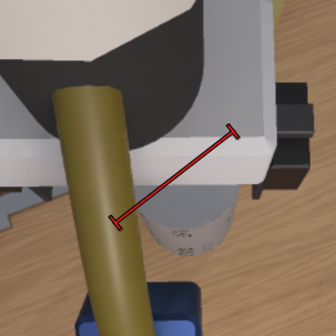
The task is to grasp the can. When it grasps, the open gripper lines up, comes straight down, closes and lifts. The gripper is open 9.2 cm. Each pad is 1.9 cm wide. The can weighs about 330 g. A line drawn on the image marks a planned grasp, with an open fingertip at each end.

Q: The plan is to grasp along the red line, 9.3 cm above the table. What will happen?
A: It's held firmly, and lifts cleanly.
